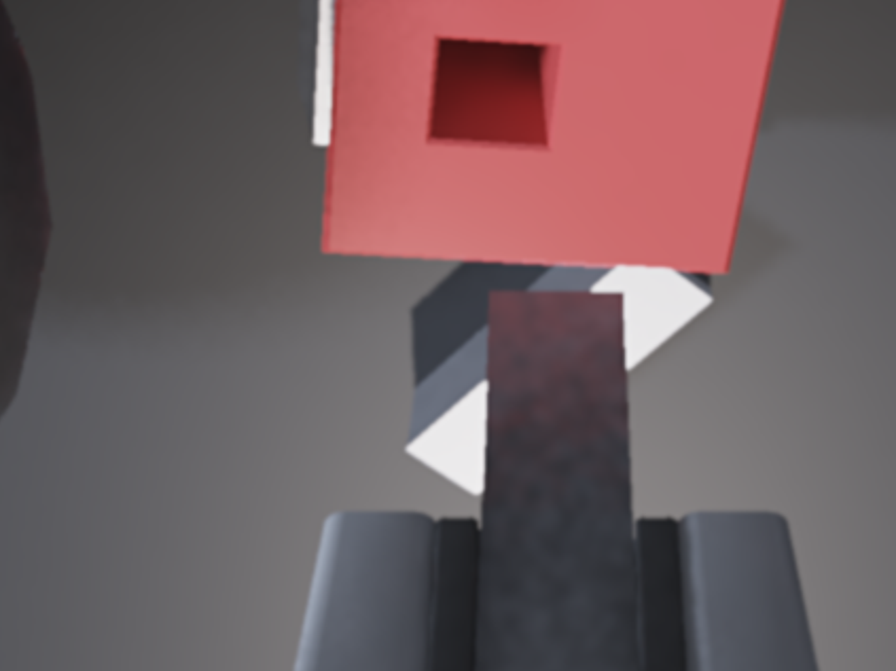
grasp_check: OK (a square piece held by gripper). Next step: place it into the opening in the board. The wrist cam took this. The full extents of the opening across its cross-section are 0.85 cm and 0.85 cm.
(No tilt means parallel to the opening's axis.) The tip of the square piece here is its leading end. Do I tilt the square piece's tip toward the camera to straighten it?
No.

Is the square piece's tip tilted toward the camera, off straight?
Yes.

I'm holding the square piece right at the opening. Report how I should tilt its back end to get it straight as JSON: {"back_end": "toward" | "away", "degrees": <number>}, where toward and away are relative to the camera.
{"back_end": "toward", "degrees": 3.3}

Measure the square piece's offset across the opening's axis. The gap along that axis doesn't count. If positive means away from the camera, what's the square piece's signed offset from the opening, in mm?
+4 mm

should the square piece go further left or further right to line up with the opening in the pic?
further left

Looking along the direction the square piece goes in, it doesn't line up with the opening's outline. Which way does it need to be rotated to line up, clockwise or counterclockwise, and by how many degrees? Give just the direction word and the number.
clockwise 6.4

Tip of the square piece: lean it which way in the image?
Left

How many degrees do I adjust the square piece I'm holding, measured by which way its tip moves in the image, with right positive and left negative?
-3.4°
